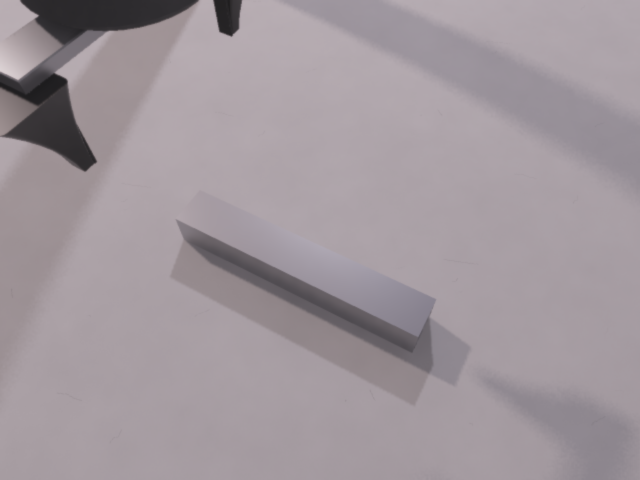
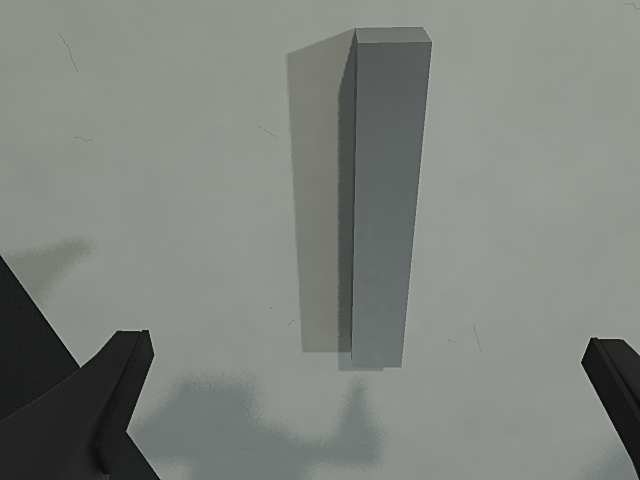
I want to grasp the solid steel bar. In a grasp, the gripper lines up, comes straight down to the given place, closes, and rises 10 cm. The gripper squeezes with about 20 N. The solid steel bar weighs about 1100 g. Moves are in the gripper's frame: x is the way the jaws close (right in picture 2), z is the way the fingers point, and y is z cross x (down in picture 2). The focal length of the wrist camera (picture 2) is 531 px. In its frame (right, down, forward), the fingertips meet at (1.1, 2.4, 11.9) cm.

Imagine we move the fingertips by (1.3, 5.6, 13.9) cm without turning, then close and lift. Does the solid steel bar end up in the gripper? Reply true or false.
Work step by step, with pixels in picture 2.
Open fingertips: (274, 223) and (468, 226)
Their height above the table: 1.6 cm
Way in: clear.
The fingers overlap it by 1.0 cm from their tips.
Width at the pads: 2.8 cm
Once gripped, the pads press on it head-on.
Weight: about 1100 g
Center of mass: (381, 222), 0.1 cm horizontally from the middle of where it's gripped
The pads can hold that.
Answer: true

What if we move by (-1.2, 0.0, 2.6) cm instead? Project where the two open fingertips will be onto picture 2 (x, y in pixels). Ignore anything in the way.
(135, 270) and (501, 276)
